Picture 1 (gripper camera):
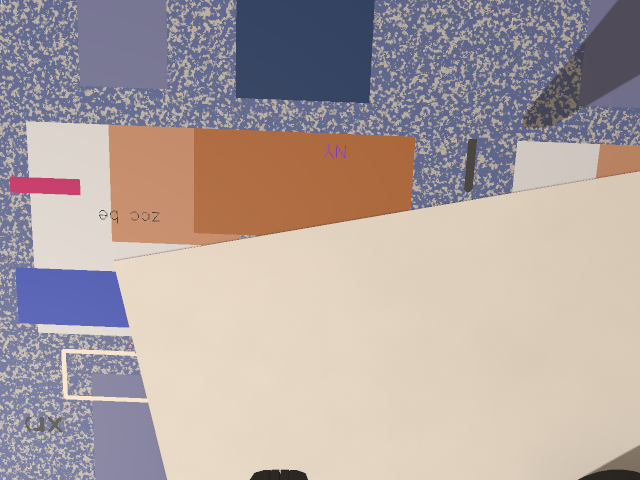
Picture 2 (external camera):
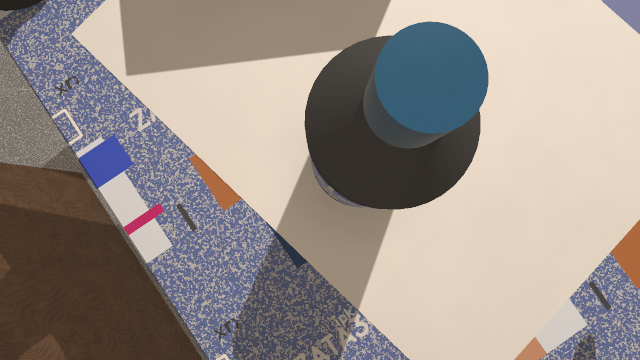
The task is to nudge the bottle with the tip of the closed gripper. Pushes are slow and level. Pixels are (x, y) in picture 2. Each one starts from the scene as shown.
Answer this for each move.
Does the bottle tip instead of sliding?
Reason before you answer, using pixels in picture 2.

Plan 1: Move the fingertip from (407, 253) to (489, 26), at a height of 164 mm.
Center of mass: (374, 142)
The push is 164 mm up, and the edge of the base is 33 mm past the center of mass.
Tipping takes table friction over about 0.2, and most tables have more.
Answer: Yes.

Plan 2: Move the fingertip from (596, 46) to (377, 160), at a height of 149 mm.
Center of mass: (374, 142)
The push is 149 mm up, and the edge of the base is 33 mm past the center of mass.
Tipping takes table friction over about 0.2, and most tables have more.
Answer: Yes.
